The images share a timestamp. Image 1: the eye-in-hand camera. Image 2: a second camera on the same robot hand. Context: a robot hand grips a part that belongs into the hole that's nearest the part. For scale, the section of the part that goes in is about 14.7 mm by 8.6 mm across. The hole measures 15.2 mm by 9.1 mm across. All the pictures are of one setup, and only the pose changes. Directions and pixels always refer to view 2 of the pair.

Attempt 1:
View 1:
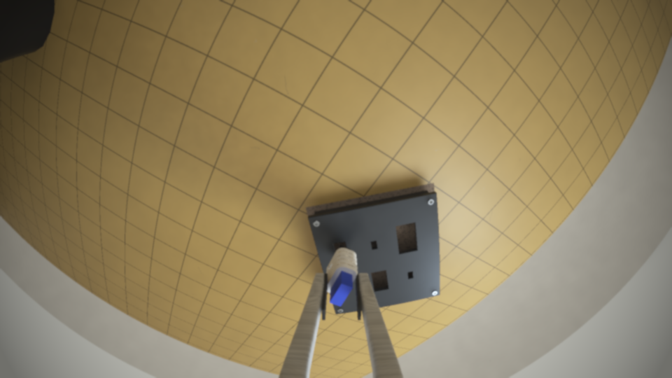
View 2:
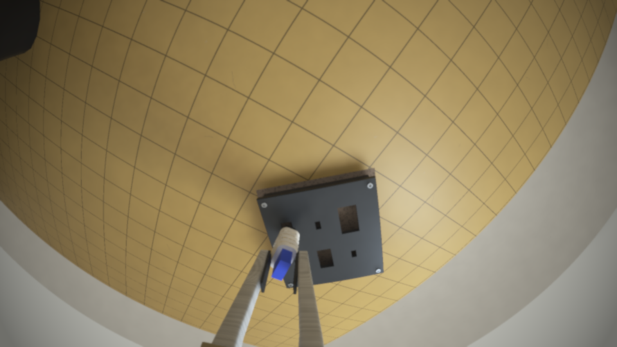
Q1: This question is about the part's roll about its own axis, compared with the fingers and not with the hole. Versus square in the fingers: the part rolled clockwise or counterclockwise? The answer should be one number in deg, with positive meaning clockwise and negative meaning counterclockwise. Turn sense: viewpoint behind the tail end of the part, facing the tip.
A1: 25
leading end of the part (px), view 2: (287, 231)
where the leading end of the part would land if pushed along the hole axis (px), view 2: (287, 230)

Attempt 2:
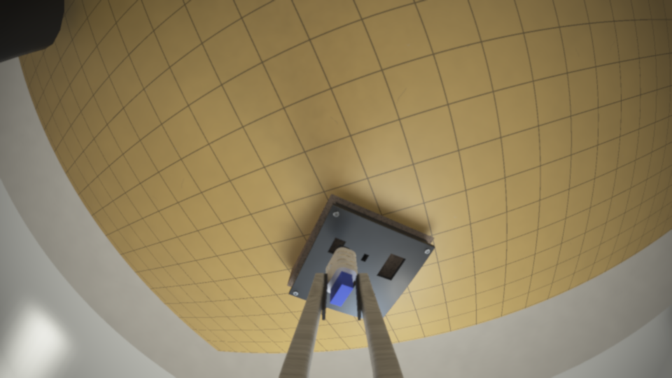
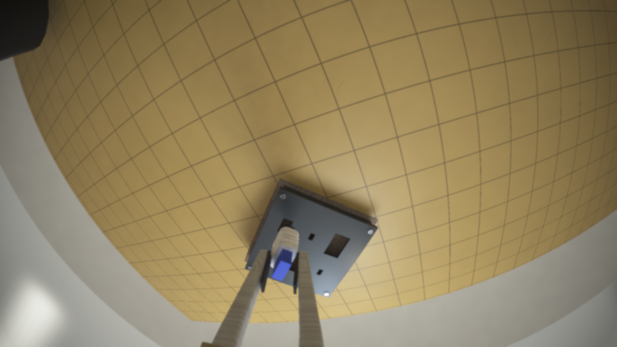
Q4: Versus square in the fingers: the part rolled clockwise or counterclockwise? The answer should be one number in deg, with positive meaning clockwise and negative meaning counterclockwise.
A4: 25
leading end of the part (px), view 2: (286, 231)
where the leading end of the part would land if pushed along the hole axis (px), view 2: (288, 222)

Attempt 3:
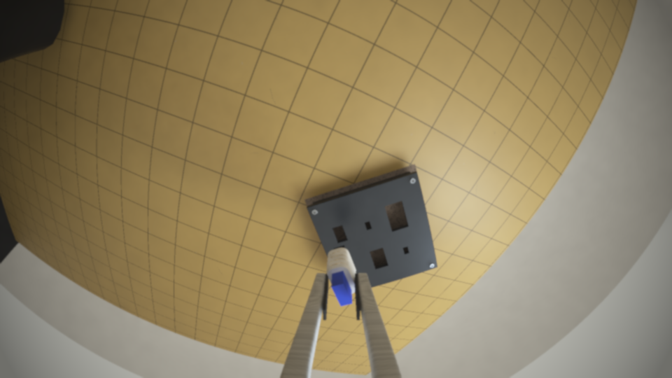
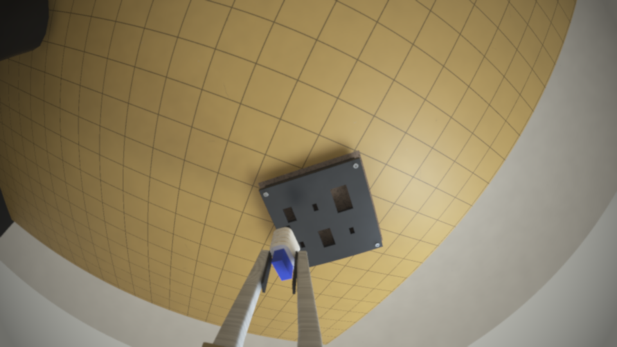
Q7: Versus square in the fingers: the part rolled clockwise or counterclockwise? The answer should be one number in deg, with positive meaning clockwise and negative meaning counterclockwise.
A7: -19
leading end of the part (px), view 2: (288, 231)
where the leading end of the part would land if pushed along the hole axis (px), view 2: (291, 214)
